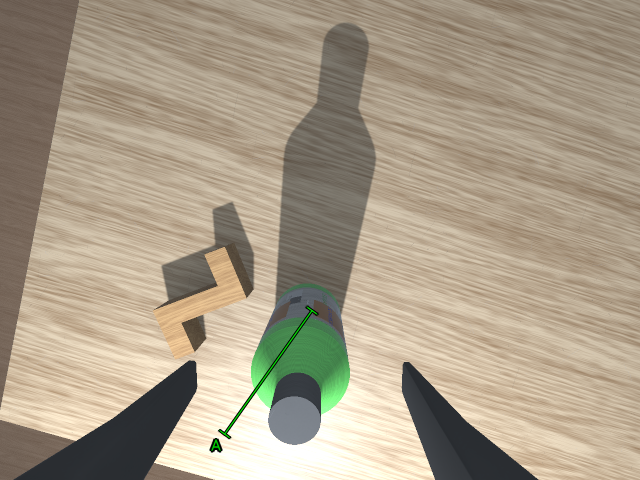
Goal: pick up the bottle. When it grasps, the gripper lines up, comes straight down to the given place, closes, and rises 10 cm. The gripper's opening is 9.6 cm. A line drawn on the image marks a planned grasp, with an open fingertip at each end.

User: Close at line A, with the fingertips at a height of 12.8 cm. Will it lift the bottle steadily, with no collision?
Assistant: No.

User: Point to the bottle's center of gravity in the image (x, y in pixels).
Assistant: (304, 343)
